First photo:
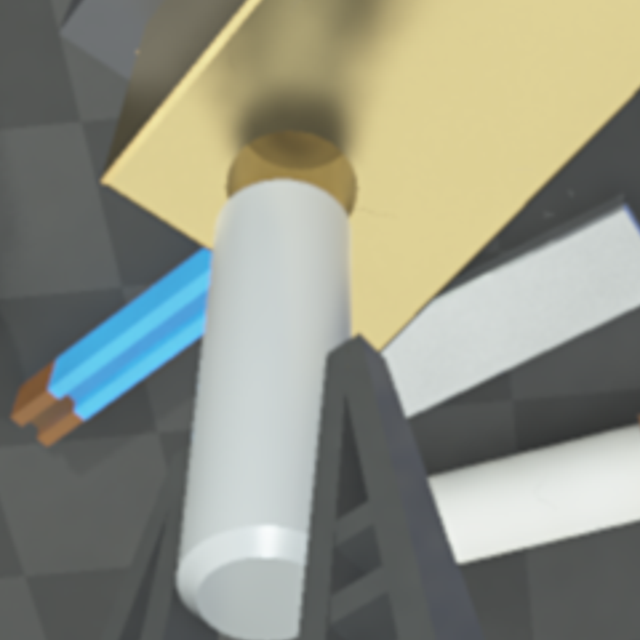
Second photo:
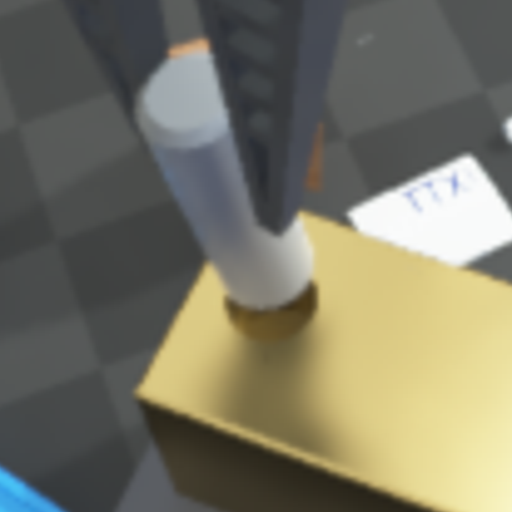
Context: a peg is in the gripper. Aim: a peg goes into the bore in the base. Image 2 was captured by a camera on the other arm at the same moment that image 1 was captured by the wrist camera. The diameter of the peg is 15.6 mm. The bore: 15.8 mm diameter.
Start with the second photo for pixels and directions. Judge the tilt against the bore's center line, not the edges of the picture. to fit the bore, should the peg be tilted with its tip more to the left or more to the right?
left
